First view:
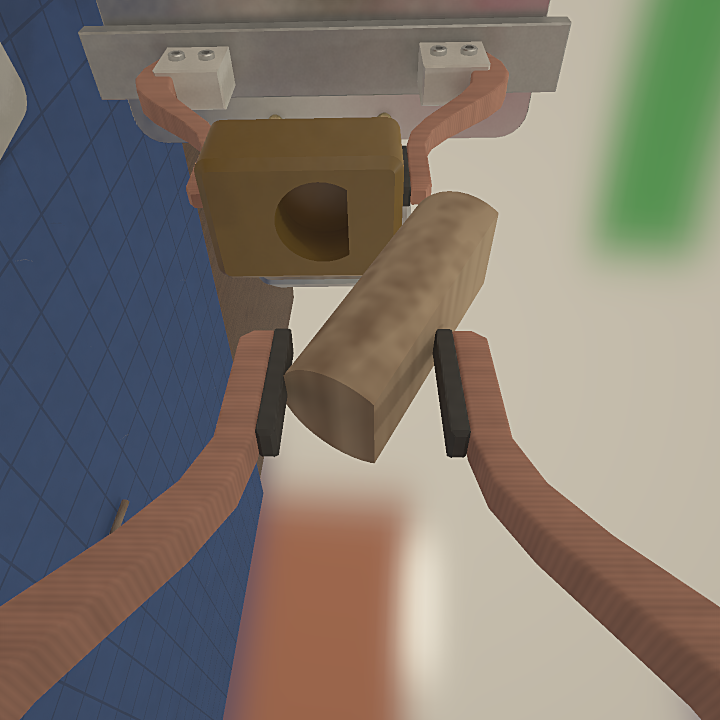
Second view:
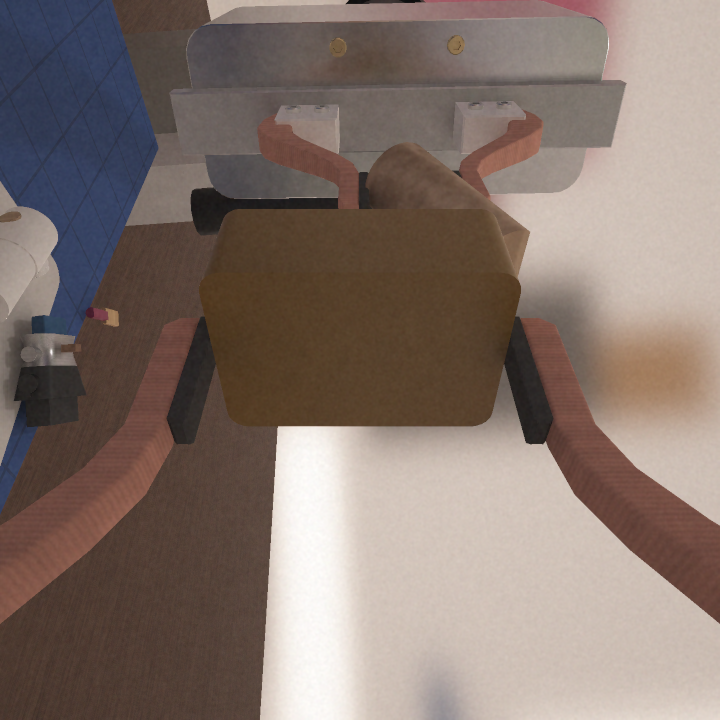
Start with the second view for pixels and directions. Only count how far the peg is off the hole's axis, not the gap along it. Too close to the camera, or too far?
Too far.
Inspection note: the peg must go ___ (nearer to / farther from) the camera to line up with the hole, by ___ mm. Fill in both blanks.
Nearer to, 14.5 mm
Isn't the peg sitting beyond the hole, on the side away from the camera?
Yes
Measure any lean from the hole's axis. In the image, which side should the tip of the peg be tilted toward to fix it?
Left
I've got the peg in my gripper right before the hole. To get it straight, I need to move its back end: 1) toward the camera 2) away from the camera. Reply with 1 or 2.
2
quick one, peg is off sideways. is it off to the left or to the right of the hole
to the right
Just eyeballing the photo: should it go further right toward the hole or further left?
It should go further left.
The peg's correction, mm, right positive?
-19.1 mm
